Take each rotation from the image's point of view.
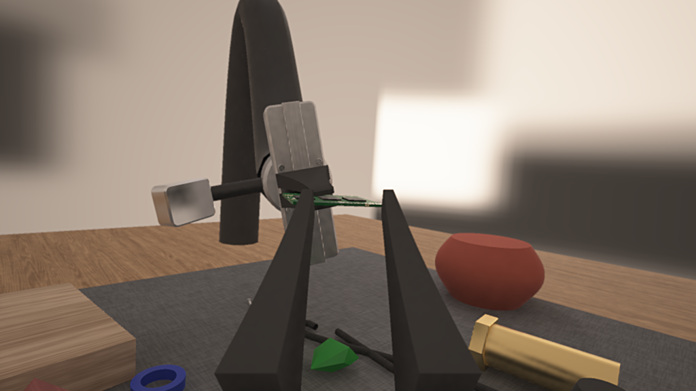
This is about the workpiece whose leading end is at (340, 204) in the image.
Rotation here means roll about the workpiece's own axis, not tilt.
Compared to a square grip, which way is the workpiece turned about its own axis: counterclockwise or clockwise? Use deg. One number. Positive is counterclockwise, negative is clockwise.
-13
